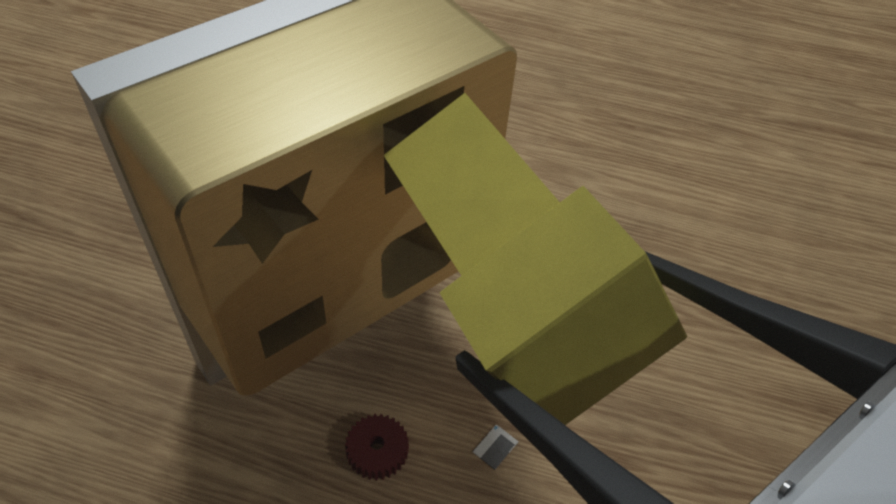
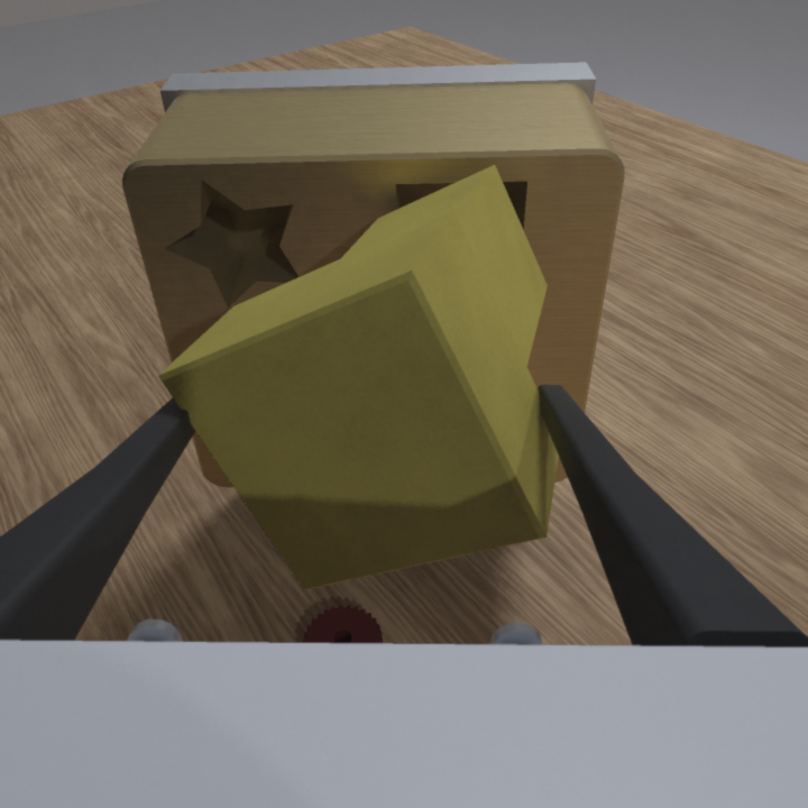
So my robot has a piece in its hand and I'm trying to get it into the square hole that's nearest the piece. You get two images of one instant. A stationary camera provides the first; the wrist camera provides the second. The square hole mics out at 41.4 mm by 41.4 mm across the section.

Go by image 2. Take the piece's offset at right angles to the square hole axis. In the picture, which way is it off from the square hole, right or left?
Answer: right
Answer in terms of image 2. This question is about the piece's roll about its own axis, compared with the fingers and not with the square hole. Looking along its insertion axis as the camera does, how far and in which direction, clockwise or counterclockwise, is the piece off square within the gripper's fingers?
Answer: It's 28° counterclockwise off square in the fingers.
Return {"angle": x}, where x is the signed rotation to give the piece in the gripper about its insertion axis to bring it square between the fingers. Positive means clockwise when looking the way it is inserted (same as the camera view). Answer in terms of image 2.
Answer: {"angle": 28}
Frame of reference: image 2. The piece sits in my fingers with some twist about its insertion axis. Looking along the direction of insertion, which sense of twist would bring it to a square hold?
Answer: Clockwise
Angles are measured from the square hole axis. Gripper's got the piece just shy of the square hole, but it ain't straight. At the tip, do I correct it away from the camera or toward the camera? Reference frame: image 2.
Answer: Toward
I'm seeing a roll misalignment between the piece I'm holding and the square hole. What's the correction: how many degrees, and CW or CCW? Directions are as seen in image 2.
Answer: 27° CW
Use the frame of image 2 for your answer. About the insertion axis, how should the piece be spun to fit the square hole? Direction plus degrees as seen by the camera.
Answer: CW 27°
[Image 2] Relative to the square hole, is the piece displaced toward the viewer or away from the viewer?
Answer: Toward the viewer
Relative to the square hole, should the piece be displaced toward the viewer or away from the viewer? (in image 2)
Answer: Away from the viewer
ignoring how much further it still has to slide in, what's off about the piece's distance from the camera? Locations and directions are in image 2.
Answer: it's too close
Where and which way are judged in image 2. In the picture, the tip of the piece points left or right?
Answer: right
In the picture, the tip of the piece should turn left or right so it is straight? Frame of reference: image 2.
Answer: left
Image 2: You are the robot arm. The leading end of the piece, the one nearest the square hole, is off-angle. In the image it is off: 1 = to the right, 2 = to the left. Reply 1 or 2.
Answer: 1
